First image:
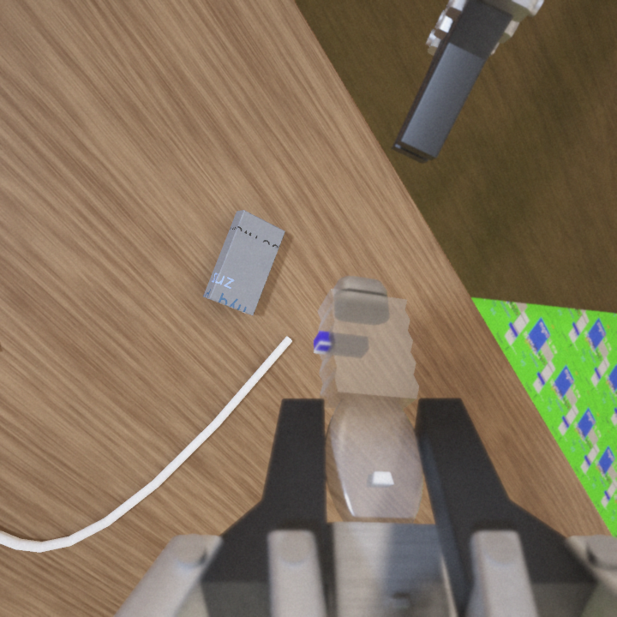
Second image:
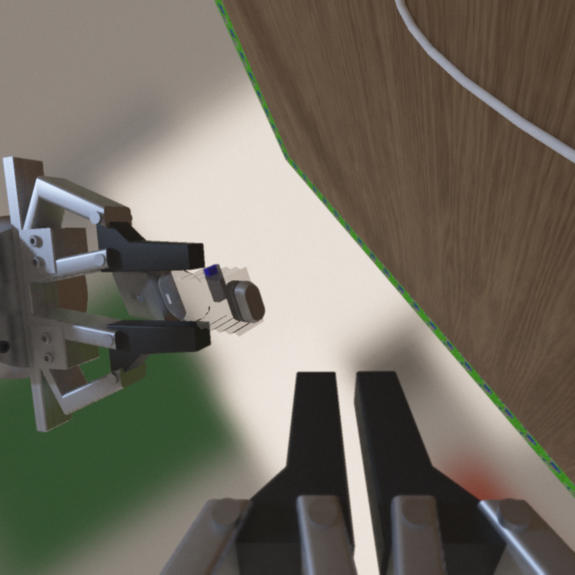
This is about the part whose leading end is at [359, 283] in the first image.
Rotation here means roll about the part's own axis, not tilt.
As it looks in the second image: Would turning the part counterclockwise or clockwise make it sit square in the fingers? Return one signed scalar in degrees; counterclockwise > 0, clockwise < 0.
-17
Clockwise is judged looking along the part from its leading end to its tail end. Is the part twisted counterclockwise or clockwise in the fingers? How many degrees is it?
counterclockwise, 17°
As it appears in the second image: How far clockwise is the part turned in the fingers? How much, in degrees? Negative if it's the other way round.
-17
